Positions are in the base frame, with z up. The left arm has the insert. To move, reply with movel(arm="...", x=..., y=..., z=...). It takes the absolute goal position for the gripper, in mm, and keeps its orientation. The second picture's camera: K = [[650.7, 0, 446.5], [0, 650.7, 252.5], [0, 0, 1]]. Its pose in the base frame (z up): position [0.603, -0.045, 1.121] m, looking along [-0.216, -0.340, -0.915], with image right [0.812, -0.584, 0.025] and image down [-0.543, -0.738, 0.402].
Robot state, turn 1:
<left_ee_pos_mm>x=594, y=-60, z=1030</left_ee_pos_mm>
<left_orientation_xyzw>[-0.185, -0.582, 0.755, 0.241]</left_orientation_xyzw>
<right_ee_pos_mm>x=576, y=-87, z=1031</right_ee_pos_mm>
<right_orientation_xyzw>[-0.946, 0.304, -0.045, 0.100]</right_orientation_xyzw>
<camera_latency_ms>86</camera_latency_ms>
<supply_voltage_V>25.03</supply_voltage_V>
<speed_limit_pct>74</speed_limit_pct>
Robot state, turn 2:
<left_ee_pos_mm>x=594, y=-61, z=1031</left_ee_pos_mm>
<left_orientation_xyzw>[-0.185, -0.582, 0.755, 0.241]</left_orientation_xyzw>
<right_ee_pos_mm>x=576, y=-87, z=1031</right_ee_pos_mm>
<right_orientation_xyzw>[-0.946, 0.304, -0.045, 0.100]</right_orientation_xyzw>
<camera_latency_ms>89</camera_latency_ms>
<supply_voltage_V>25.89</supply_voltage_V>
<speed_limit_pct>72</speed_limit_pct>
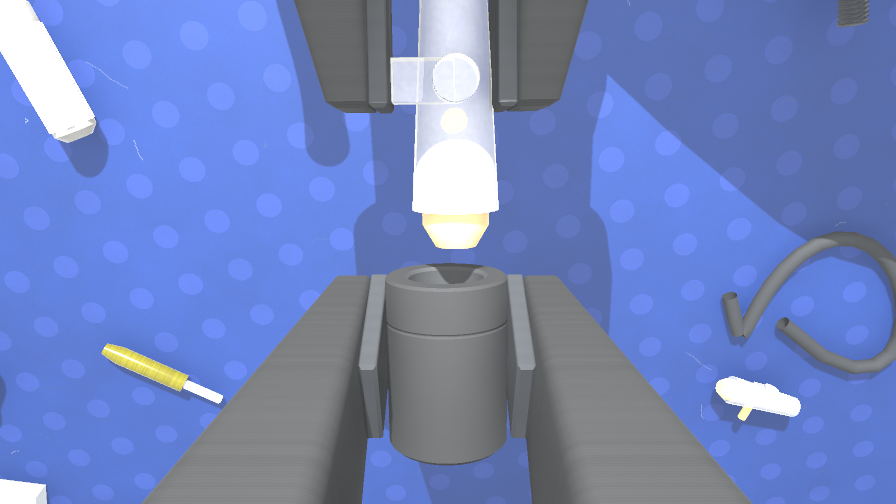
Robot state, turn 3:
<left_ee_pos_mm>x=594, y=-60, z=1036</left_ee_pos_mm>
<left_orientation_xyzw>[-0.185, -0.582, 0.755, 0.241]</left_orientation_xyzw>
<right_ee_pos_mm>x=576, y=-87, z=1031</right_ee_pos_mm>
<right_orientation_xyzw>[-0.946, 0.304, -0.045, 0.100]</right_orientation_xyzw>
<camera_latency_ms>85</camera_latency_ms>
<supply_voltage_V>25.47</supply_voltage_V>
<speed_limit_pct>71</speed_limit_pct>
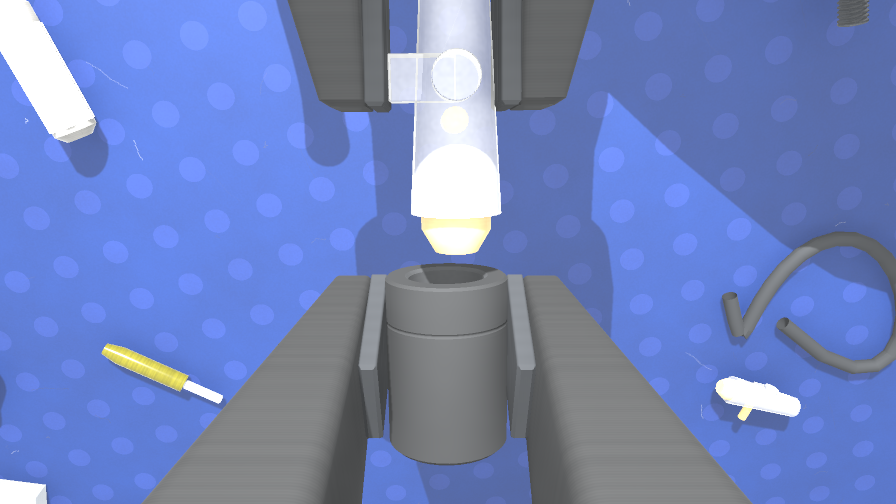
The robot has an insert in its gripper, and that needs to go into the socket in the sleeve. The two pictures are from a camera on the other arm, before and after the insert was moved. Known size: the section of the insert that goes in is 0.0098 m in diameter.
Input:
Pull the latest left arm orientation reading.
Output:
[-0.185, -0.582, 0.755, 0.241]
